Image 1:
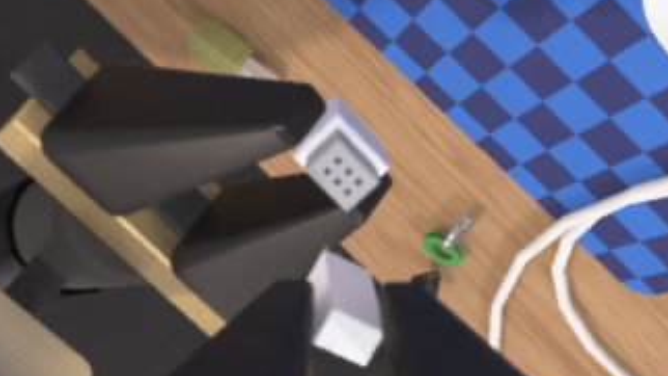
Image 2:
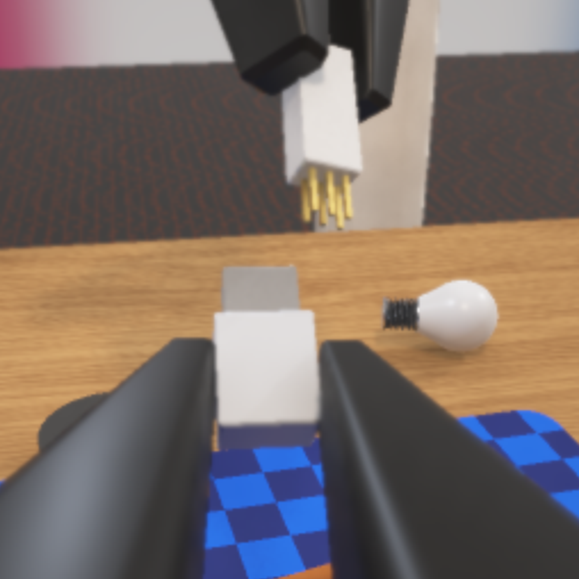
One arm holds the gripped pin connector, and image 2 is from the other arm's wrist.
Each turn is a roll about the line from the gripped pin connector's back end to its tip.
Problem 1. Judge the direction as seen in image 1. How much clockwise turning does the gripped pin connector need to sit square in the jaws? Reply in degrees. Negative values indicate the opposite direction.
-27
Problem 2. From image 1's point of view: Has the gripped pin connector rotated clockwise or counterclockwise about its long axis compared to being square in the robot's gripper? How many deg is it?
clockwise, 27 degrees
